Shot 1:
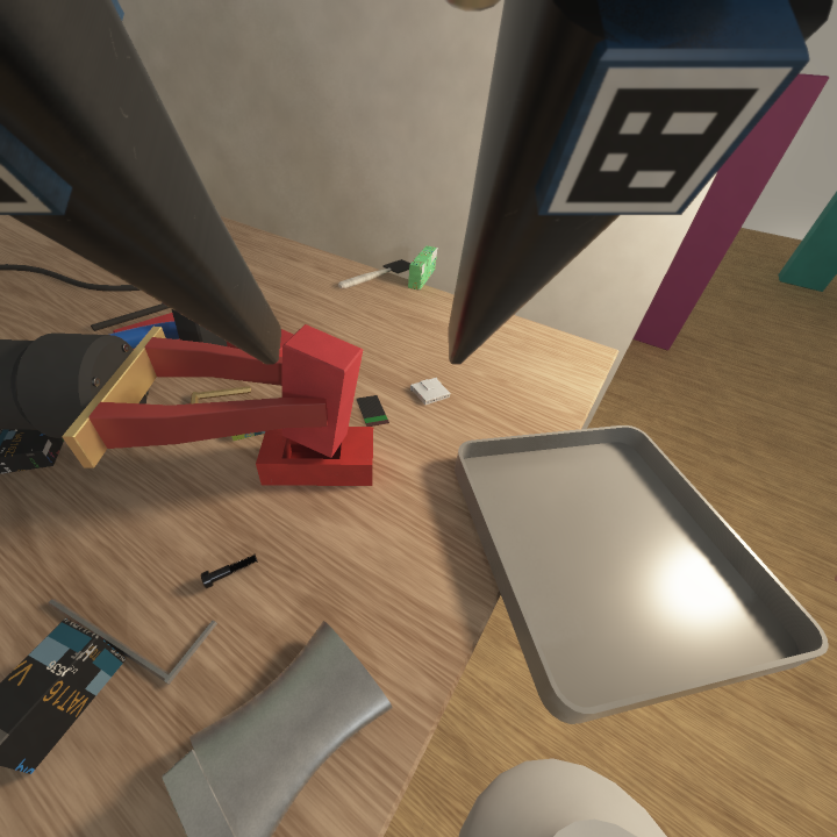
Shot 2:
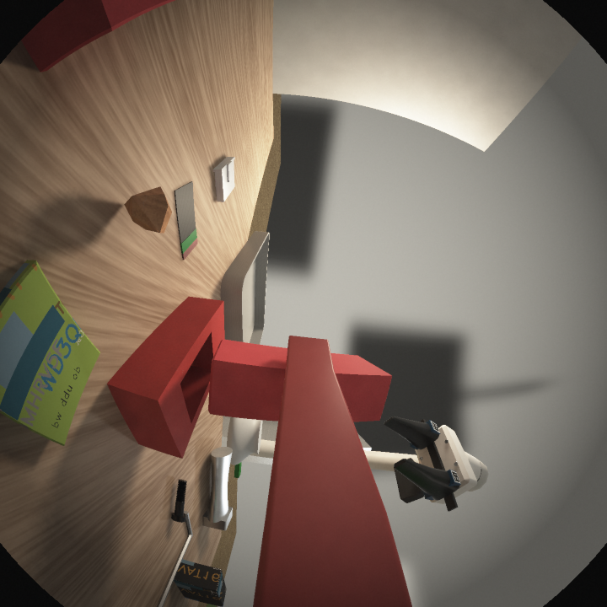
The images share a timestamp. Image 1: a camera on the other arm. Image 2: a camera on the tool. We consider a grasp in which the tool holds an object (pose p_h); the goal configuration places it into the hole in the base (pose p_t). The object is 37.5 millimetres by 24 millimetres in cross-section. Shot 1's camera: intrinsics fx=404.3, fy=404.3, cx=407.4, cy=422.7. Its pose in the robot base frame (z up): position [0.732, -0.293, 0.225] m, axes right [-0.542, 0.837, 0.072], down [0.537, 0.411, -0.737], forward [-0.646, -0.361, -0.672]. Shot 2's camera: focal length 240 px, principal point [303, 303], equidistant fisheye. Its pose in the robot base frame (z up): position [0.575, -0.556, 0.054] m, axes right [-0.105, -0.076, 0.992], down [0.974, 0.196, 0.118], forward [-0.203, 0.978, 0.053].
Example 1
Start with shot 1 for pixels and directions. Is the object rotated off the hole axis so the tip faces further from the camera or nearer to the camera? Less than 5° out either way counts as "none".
Further
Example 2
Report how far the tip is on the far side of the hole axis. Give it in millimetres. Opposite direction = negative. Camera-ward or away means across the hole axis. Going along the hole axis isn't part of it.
2
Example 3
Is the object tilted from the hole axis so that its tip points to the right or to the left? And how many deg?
Left, 7°
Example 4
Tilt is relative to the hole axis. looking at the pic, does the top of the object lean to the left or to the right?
right
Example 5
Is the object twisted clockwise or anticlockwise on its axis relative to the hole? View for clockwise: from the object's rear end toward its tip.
Clockwise
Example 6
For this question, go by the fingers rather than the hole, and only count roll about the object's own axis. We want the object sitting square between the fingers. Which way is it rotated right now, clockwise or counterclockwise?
Right now it's rotated clockwise, by 22°.
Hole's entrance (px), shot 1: [313, 445]
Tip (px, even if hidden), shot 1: [315, 435]
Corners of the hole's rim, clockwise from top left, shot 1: [288, 432], [342, 433], [340, 459], [281, 458]
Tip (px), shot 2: [214, 371]
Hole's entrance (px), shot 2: [200, 375]
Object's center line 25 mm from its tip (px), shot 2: [267, 378]
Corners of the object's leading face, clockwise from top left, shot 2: [220, 341], [216, 379], [208, 410], [211, 360]
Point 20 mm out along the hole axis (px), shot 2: [241, 382]
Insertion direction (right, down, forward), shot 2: [-0.99, -0.12, -0.05]
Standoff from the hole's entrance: 7 mm
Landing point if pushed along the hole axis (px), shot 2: [201, 369]
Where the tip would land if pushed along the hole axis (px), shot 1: [315, 442]
